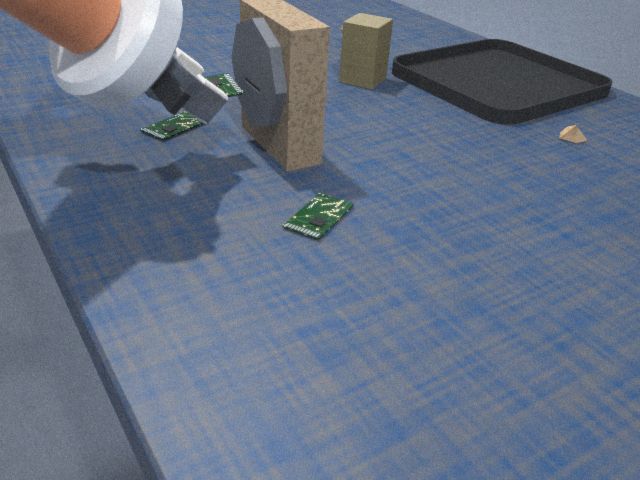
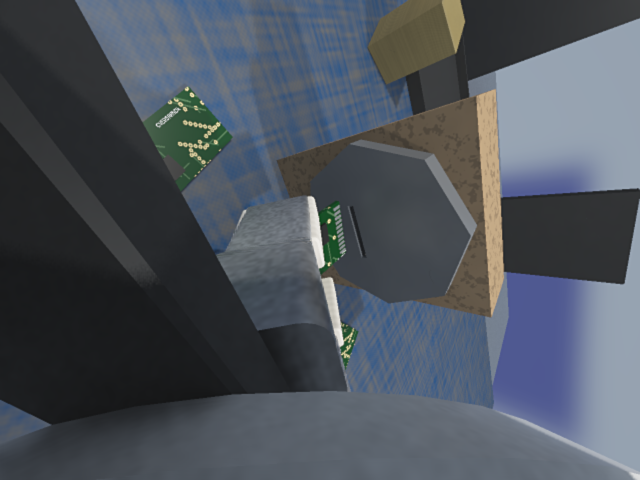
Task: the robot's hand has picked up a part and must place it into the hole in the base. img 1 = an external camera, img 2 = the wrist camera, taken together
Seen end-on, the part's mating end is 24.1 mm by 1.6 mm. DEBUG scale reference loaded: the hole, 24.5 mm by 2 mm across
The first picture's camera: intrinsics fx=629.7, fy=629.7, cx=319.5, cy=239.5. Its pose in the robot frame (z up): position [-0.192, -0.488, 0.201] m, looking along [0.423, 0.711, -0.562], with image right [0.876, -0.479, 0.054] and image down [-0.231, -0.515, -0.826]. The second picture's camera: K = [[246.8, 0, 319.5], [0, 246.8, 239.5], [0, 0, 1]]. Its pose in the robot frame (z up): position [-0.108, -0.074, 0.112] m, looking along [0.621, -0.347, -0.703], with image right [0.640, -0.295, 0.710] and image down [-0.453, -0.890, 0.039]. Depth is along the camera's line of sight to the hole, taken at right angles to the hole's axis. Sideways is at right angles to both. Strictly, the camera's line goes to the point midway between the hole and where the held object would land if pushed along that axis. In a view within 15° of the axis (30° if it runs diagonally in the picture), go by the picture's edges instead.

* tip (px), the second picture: (341, 227)

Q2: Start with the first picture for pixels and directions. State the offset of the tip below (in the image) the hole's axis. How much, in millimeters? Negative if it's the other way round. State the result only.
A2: -2.5

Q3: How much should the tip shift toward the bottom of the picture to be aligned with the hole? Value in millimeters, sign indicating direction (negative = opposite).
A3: 2.5

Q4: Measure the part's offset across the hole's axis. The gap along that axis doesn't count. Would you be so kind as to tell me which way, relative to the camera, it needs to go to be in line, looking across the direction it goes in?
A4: Toward the camera

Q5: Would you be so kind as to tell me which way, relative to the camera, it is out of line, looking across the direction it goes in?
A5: Away from the camera

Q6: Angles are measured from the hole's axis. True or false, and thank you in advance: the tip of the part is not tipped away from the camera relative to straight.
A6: False

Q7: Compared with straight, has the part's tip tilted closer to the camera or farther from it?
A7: Farther from the camera.
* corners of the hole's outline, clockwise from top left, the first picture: (244, 77), (259, 89), (259, 92), (244, 80)
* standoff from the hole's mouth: 8.9 mm

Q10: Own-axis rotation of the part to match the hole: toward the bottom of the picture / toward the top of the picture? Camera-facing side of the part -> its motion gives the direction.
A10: up

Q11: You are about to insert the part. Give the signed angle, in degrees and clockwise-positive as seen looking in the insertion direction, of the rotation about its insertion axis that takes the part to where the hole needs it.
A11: -13°

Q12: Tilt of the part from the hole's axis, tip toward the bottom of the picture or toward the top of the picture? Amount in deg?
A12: up, 3 degrees
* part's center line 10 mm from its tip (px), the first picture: (222, 85)
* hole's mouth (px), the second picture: (357, 232)
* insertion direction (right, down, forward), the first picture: [0.88, -0.23, 0.42]
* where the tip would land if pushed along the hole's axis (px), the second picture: (353, 218)
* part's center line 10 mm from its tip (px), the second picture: (326, 240)
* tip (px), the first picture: (235, 83)
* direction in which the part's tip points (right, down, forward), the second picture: [0.64, -0.50, 0.58]
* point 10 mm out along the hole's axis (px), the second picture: (344, 243)
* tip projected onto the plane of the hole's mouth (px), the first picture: (248, 81)
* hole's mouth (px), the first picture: (252, 84)
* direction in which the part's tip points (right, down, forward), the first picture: [0.85, -0.29, 0.45]
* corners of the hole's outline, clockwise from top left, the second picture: (348, 206), (352, 206), (365, 257), (362, 256)

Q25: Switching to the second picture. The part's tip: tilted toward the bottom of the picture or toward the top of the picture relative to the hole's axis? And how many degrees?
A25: up, 2 degrees

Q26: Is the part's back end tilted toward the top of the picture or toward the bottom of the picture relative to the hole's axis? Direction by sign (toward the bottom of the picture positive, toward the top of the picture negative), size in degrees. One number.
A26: 2
